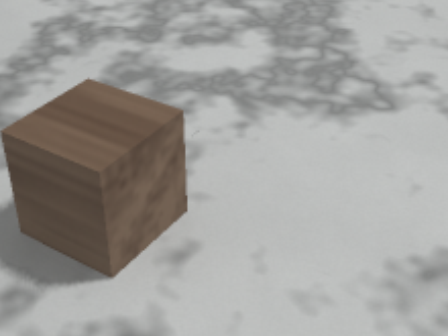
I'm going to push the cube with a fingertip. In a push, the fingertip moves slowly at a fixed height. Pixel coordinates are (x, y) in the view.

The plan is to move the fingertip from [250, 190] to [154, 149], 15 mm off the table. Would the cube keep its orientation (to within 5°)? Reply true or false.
false

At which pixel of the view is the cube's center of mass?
[99, 173]

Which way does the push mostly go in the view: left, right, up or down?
left
